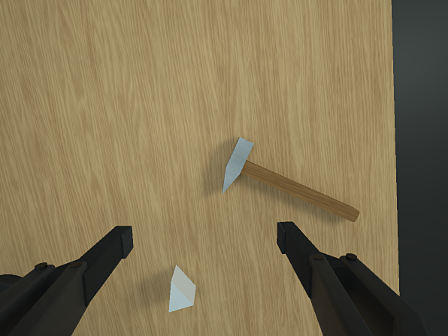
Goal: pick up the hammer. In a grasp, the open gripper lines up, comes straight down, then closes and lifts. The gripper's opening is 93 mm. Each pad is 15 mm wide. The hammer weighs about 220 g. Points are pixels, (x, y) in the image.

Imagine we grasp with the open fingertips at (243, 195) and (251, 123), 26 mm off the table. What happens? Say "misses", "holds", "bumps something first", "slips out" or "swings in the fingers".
misses
